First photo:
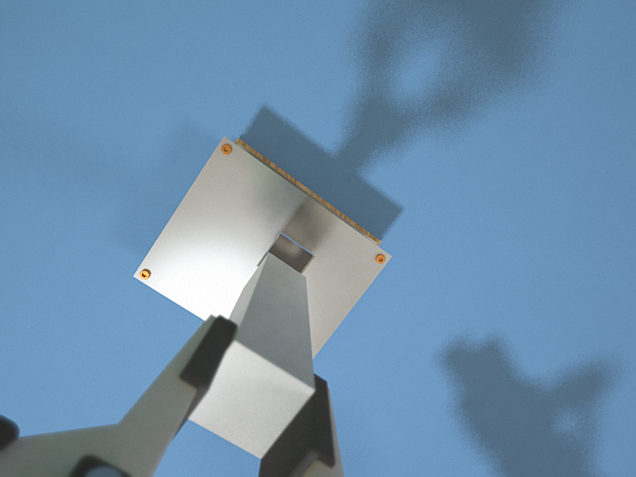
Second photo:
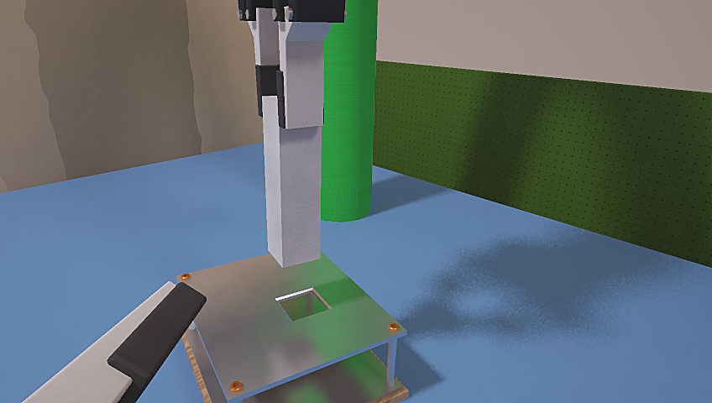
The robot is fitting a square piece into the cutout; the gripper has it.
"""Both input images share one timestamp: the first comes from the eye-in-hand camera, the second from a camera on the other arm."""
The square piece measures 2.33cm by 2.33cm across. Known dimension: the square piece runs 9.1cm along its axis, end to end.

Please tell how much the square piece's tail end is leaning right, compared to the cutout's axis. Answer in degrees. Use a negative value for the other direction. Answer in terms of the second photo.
1
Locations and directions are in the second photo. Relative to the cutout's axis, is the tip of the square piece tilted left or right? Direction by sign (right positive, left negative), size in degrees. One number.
-1
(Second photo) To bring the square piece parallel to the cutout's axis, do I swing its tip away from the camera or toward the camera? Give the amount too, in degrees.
0°
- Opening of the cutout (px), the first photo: [286, 260]
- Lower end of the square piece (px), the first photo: [274, 282]
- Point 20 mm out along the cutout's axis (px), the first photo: [284, 269]
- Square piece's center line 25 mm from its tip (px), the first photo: [270, 300]
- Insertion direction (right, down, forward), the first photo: [-0.04, -0.19, 0.98]
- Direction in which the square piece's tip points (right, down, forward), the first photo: [-0.06, -0.19, 0.98]
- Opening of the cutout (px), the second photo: [303, 303]
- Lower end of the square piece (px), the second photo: [293, 254]
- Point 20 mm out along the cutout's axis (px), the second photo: [302, 275]
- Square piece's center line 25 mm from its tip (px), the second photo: [293, 215]
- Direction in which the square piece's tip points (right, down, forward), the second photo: [-0.04, 0.93, 0.37]
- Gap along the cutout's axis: 34.6 mm
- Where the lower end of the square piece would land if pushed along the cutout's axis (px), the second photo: [295, 303]
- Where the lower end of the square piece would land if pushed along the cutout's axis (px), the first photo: [279, 264]
